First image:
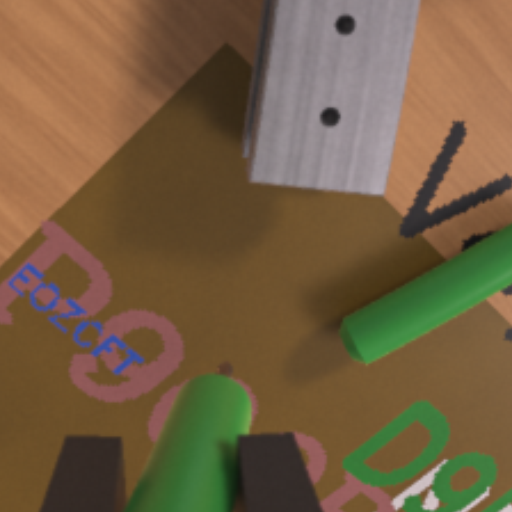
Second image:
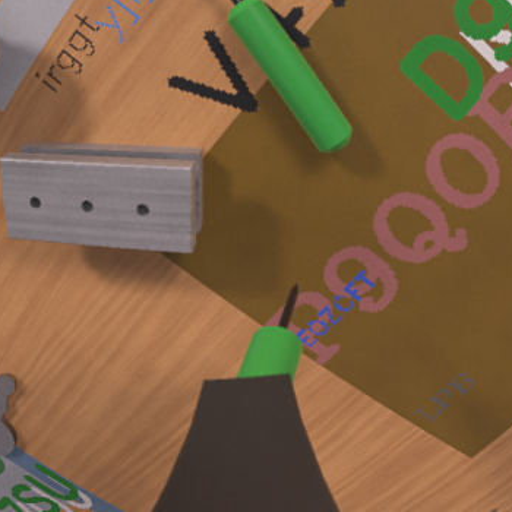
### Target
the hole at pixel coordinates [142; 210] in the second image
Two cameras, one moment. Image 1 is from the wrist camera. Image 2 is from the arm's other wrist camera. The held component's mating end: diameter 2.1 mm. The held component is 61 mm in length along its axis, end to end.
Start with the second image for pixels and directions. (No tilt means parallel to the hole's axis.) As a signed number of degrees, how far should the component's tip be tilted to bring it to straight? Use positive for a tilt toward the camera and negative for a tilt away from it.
-12°
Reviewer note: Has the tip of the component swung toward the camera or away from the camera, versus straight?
The tip has swung 12° toward the camera.
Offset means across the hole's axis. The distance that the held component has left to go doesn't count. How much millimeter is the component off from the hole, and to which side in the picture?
38.1 mm to the right
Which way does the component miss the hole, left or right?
right
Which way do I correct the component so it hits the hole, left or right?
left
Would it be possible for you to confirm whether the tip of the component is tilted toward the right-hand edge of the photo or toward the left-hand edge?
It is tilted toward the right-hand edge.
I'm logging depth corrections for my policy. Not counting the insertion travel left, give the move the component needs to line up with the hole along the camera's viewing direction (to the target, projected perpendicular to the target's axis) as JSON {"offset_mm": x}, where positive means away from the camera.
{"offset_mm": -2.7}
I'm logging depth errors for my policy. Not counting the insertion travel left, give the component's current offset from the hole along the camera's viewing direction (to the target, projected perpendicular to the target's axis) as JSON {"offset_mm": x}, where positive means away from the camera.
{"offset_mm": 2.7}
